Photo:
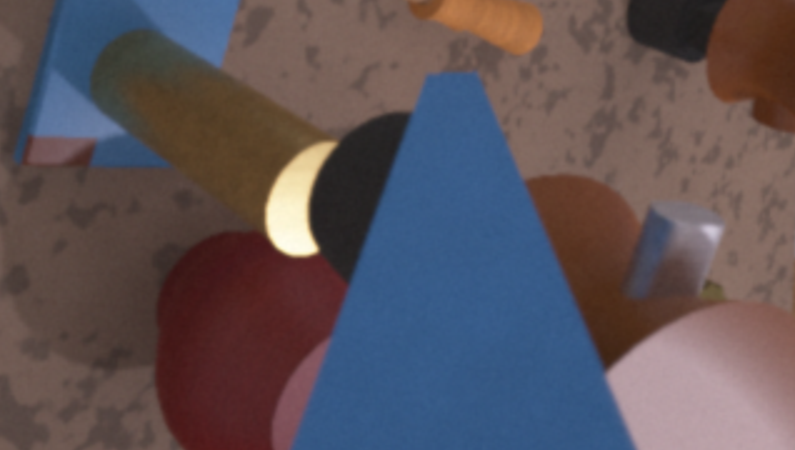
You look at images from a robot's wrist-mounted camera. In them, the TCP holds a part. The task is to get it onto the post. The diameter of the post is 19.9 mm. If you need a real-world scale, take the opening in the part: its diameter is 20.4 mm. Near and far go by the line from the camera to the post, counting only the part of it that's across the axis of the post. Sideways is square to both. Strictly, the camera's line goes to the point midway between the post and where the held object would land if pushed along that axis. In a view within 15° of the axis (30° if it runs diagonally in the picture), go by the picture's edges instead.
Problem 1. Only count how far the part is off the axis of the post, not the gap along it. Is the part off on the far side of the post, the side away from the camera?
No
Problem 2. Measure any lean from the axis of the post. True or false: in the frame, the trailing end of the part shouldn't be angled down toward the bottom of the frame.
True
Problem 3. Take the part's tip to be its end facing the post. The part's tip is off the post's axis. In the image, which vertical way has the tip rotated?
Up
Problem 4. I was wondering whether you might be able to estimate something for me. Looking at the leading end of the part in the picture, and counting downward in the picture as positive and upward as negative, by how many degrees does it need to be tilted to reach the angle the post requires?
+7°
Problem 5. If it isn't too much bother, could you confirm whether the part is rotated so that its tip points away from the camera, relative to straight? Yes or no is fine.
Yes
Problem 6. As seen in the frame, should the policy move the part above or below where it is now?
Below
